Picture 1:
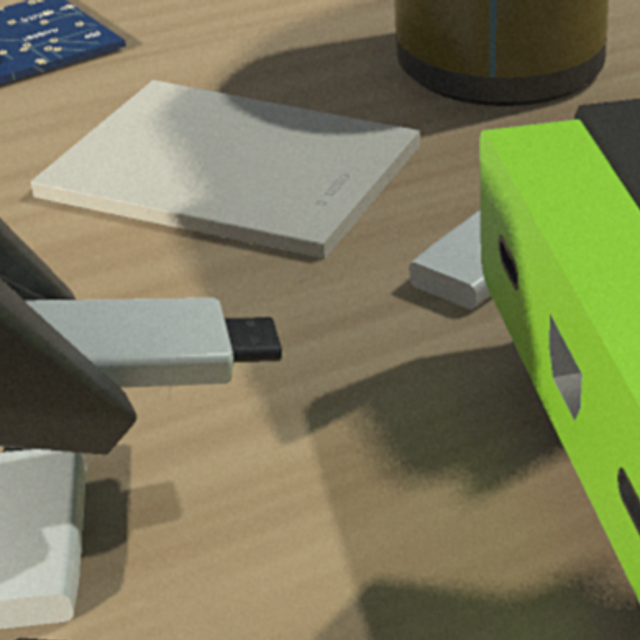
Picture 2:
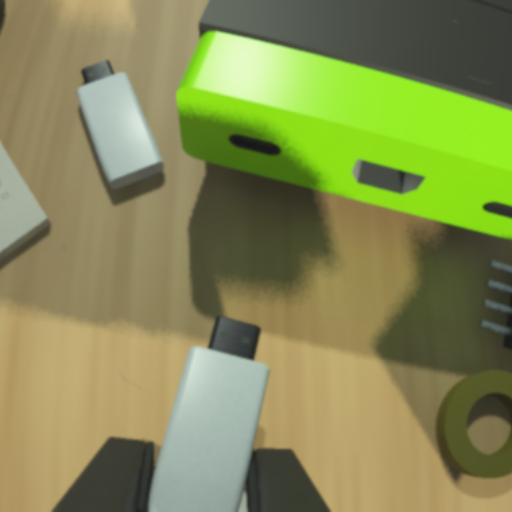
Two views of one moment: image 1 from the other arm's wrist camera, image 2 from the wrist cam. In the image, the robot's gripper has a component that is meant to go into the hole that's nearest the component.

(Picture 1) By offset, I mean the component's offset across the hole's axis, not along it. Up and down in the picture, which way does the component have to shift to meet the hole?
Up
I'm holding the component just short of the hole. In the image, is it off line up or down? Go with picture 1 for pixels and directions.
down
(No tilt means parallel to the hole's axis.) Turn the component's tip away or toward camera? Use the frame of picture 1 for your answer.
toward
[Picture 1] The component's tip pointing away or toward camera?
away
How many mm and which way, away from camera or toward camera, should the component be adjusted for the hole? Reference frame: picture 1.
3.2 mm away from the camera.
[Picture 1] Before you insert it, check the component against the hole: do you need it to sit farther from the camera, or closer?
Farther
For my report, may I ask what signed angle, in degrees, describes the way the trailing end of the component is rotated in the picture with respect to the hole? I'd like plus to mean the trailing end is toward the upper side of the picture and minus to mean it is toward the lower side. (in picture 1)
+7°
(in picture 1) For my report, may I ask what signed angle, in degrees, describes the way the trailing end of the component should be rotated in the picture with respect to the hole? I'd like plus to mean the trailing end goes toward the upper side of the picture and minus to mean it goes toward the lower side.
-7°
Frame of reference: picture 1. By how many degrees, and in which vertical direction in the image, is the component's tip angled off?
7° down
